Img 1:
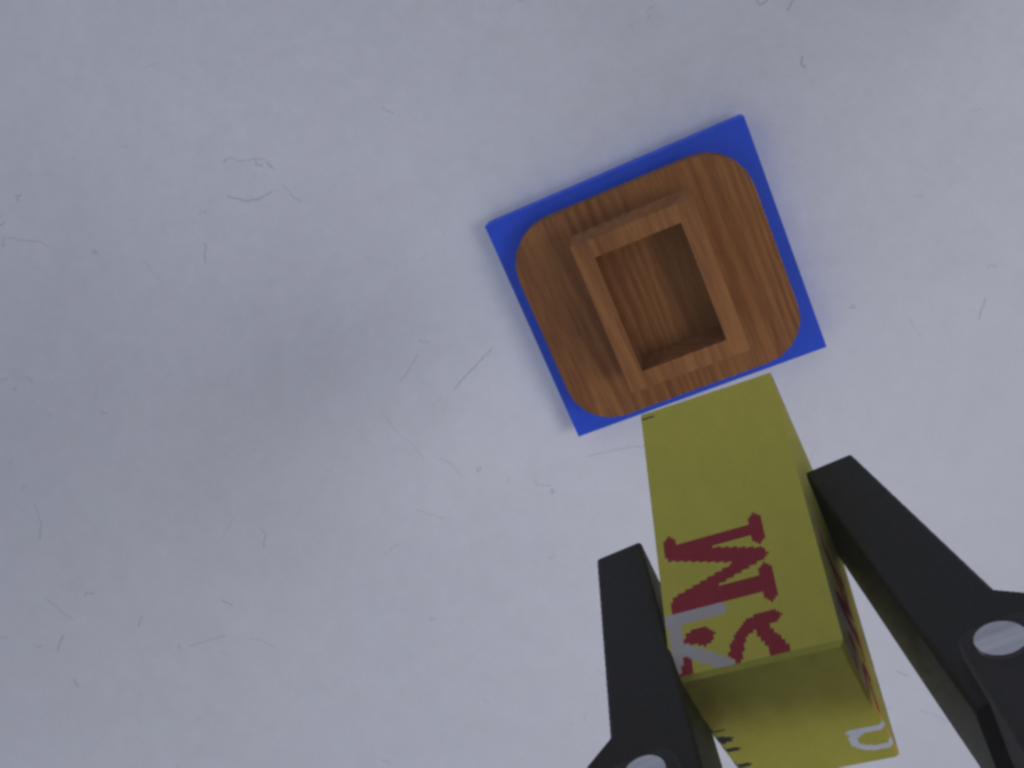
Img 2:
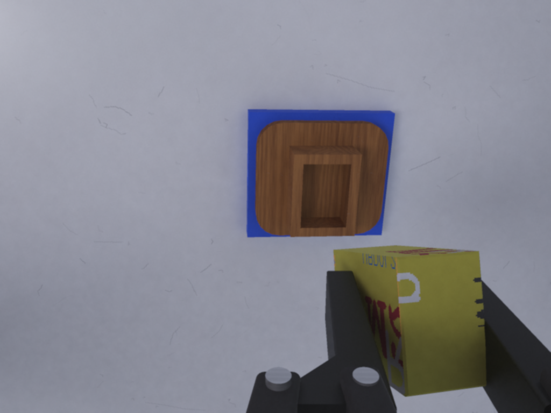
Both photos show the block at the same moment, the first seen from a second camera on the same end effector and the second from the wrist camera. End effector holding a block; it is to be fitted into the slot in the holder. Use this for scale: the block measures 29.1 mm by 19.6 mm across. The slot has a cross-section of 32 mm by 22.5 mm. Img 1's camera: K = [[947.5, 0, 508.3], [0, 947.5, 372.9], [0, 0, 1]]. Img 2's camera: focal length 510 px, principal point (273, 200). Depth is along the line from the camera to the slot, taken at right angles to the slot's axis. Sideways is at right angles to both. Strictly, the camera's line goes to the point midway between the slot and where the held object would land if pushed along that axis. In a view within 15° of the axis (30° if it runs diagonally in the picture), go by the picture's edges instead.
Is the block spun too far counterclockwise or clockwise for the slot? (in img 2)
Counterclockwise

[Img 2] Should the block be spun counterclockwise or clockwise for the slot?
Clockwise

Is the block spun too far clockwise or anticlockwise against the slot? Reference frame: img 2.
anticlockwise

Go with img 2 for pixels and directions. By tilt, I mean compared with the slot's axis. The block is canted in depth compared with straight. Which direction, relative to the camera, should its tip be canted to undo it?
Toward the camera

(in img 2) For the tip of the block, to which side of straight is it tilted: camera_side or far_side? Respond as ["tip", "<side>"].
["tip", "far_side"]

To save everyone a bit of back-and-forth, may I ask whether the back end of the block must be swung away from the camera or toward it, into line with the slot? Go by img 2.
Away

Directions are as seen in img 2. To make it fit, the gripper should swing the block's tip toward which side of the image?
Right

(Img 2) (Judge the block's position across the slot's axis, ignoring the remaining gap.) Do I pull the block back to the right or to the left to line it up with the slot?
right

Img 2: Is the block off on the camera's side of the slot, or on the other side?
the camera's side

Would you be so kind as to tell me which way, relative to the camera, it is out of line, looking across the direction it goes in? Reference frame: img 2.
Toward the camera

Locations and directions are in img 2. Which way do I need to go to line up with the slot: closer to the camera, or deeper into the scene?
Deeper into the scene.
